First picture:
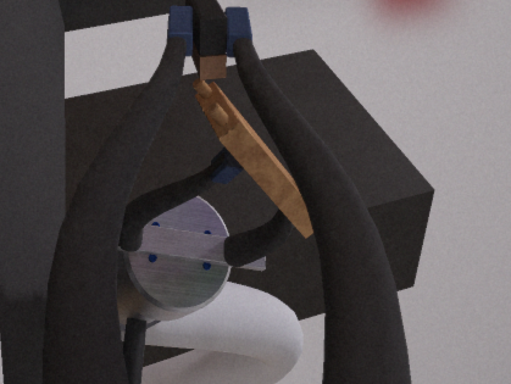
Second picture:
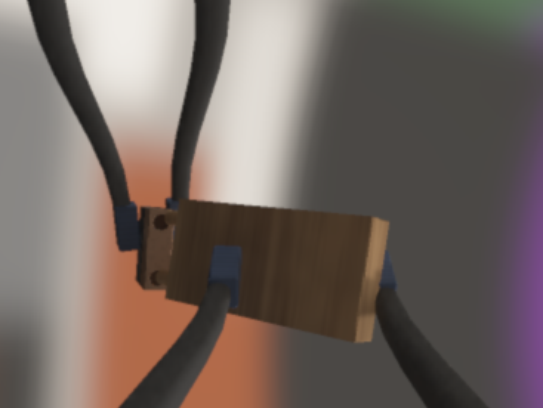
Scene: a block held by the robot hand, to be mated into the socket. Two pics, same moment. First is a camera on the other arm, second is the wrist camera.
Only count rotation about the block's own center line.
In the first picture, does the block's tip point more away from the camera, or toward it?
toward
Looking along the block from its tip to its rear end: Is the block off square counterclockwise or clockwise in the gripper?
counterclockwise
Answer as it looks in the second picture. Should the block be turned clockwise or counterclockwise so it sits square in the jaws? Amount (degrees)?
counterclockwise, 12°
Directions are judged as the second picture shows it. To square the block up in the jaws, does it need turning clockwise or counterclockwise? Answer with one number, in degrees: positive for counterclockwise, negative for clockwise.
12
